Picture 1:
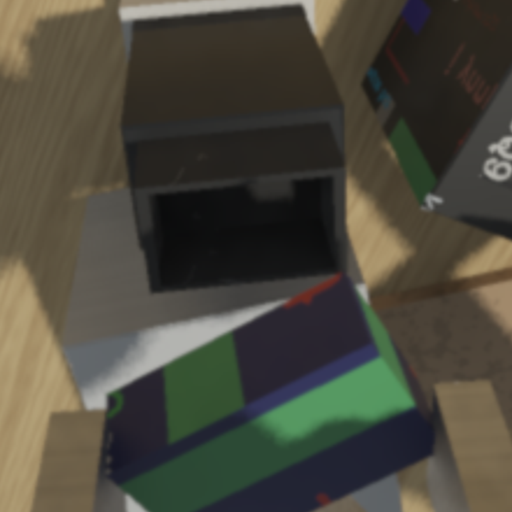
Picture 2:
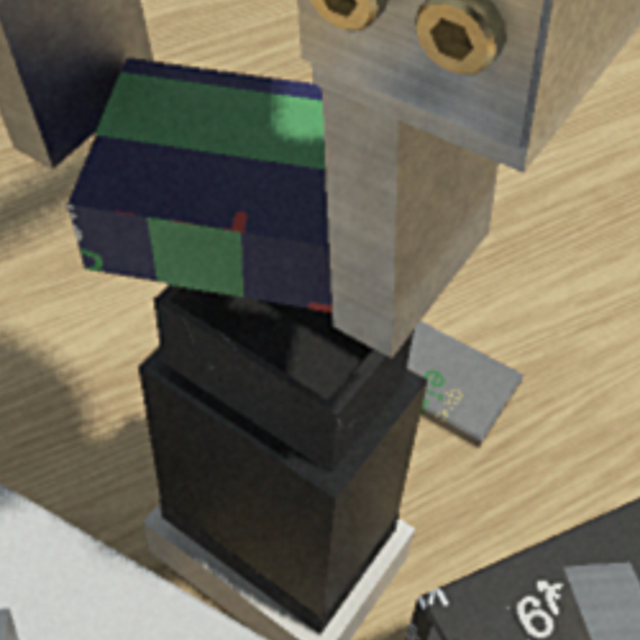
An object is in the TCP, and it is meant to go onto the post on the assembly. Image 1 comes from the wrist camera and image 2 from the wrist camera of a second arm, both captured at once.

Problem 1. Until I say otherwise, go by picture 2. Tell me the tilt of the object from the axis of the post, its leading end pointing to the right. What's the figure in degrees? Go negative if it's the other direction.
0

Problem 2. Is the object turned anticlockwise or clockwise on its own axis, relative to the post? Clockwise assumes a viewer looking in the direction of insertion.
anticlockwise

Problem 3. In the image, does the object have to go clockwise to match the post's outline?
Yes.

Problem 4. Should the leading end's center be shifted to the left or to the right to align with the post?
right

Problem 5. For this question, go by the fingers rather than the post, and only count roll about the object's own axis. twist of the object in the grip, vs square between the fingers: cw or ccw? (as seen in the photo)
ccw

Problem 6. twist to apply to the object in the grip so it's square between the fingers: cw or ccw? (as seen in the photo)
cw

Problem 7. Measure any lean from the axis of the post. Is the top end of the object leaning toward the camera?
Yes

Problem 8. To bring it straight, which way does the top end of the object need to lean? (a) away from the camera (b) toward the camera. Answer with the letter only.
a

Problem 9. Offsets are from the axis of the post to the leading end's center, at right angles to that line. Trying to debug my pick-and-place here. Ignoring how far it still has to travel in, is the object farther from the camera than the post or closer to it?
Closer

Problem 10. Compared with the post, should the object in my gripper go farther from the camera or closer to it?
It should go farther from the camera.
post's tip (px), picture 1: [245, 232]
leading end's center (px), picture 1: [265, 382]
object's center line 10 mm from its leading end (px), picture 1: [277, 444]
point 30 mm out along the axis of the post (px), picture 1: [263, 366]
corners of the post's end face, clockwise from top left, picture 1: [133, 188], [346, 167], [348, 273], [150, 294]
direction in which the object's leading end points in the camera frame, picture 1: [-0.13, -0.51, 0.85]
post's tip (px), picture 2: [283, 308]
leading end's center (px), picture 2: [253, 218]
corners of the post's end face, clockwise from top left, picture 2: [152, 298], [237, 218], [416, 318], [337, 414]
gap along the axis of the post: 25 mm
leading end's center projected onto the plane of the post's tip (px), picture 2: [254, 341]
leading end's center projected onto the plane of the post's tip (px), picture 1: [249, 268]

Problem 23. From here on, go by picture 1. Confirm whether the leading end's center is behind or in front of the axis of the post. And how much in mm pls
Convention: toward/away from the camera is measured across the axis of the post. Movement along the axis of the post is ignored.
7 mm behind

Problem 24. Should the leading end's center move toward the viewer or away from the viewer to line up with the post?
toward
